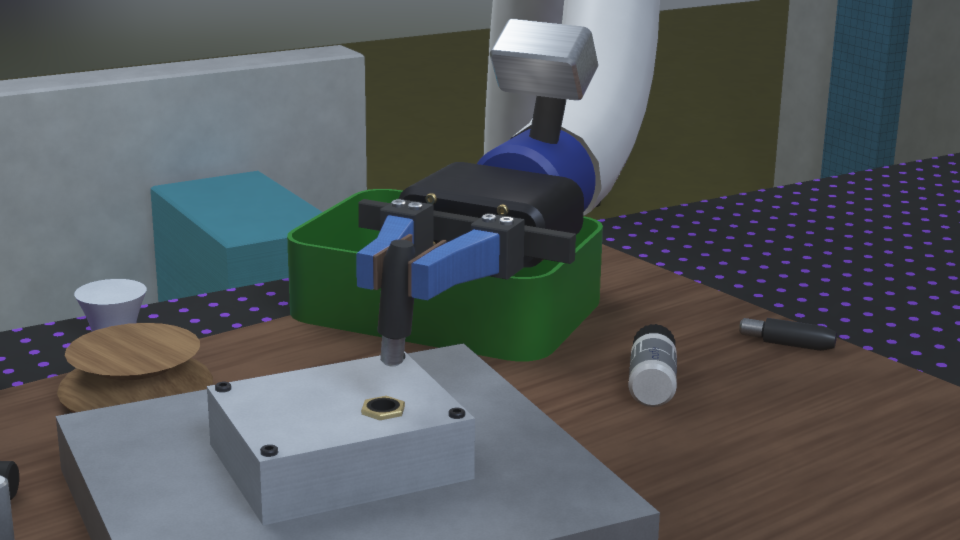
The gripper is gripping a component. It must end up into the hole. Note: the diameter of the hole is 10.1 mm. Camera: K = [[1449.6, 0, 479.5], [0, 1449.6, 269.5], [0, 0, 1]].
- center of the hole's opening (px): (383, 405)
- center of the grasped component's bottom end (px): (391, 363)
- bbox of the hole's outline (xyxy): [370, 399, 395, 410]
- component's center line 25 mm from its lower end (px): (396, 306)
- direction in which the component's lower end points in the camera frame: [-0.10, 0.93, 0.36]
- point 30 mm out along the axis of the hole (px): (382, 336)
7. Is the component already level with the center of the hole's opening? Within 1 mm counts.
no
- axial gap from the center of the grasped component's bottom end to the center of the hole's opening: 17.1 mm
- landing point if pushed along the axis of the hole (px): (391, 401)
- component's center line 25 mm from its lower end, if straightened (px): (390, 305)
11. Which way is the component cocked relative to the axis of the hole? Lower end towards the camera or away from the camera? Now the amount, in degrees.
1 degree away
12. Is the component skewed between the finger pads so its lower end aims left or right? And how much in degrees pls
5 degrees left
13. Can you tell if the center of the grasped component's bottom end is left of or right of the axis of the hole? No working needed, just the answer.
right
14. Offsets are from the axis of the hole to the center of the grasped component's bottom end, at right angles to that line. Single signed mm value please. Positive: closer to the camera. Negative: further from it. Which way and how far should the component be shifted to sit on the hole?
3.3
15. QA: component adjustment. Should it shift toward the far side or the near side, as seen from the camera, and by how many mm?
Near side, 3.3 mm
